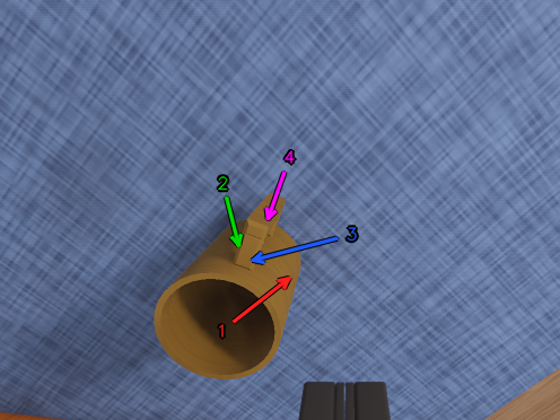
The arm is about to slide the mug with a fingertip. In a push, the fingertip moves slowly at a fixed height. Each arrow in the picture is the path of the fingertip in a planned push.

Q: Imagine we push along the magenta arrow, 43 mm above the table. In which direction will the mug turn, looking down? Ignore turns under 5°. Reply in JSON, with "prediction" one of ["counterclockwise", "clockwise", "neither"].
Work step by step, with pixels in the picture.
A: The push goes from (284, 172) to (268, 218).
In the picture, it goes mostly down.
The center of mass is at (246, 277).
The push's line passes through the center of mass.
Pushing down, through the center of mass, slides it with almost no turn.
Answer: {"prediction": "neither"}
